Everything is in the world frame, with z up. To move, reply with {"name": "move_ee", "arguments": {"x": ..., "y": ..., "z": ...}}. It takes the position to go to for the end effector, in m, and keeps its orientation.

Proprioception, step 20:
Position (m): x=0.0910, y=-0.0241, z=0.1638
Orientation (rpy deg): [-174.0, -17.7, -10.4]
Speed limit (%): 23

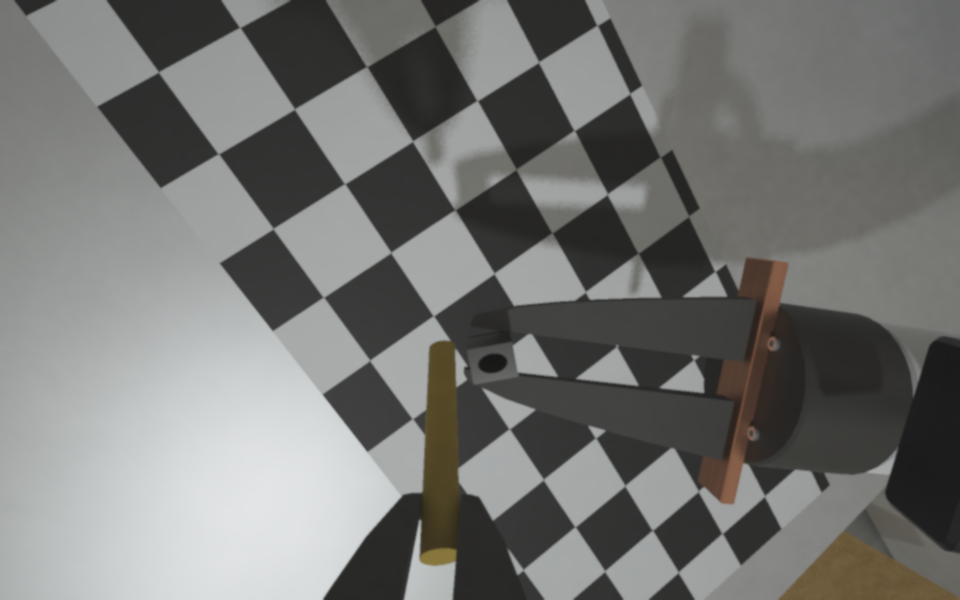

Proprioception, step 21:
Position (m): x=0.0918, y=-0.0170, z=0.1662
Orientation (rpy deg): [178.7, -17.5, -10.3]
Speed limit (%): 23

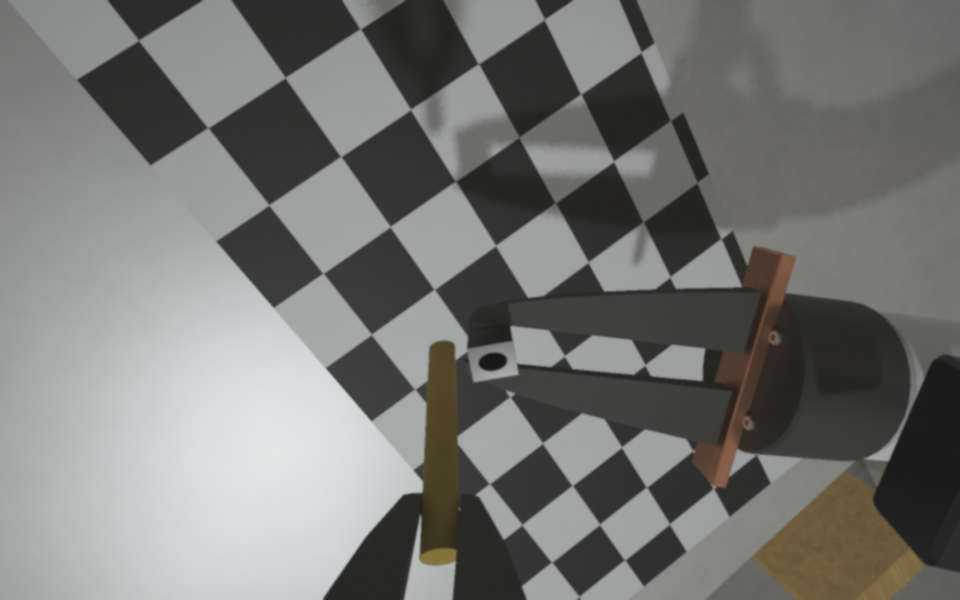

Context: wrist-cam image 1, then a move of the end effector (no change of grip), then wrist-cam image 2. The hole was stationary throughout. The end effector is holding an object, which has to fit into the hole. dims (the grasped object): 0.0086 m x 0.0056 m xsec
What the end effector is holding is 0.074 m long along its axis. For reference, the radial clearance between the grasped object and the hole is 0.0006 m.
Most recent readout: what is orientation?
[178.7, -17.5, -10.3]
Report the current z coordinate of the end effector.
0.1662 m
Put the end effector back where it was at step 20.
{"name": "move_ee", "arguments": {"x": 0.0910, "y": -0.0241, "z": 0.1638}}
